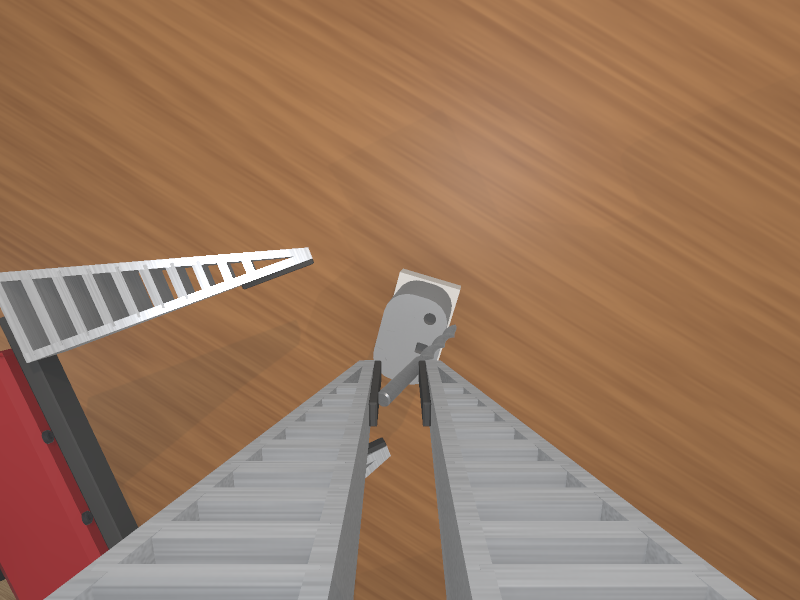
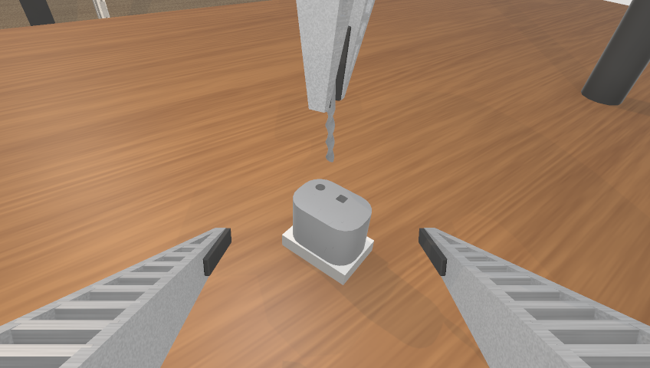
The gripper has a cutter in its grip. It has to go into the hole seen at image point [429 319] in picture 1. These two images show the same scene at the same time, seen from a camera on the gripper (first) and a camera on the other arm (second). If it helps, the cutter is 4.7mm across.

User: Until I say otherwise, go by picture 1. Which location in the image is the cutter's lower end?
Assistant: [453, 329]

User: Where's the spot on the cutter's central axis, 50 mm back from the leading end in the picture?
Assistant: [403, 378]

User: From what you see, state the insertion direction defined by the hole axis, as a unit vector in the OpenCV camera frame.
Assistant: [0.18, -0.25, 0.95]

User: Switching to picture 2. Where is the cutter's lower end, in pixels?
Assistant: [329, 159]

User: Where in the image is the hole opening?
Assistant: [320, 187]

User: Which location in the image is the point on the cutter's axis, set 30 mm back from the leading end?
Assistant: [330, 119]

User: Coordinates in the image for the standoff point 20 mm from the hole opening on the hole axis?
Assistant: [322, 157]

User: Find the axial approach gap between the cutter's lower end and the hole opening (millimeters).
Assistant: 11.5 mm

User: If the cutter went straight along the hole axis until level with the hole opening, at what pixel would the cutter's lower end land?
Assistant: [328, 176]

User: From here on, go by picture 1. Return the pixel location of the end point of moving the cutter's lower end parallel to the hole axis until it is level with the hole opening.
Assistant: [455, 321]

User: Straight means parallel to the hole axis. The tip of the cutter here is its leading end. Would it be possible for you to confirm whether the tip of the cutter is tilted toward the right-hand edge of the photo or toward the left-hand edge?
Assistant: It is tilted toward the right-hand edge.

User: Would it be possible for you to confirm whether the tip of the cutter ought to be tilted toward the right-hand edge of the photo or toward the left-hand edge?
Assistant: It ought to be tilted toward the left-hand edge.

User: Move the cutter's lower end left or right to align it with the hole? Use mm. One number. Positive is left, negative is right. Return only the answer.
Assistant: 10.7

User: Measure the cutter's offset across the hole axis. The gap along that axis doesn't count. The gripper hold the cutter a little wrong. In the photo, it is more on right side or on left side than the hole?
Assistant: Right side

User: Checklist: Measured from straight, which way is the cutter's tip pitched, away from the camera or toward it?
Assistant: The tip is pitched 5° toward the camera.

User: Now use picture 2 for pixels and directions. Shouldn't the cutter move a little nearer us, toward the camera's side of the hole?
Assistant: Yes
